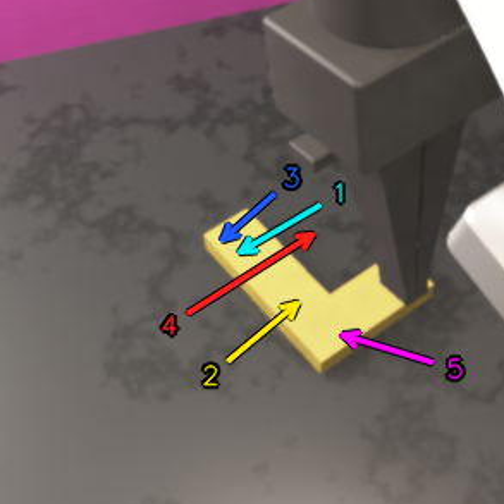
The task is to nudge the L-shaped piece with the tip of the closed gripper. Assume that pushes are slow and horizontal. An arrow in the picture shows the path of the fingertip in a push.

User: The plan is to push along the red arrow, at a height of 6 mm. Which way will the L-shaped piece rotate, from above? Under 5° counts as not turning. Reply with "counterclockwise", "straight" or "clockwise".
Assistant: clockwise

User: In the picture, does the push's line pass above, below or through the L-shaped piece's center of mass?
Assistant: Above it

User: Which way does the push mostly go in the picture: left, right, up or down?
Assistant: right

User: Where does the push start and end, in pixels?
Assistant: From (189, 312) to (312, 234)
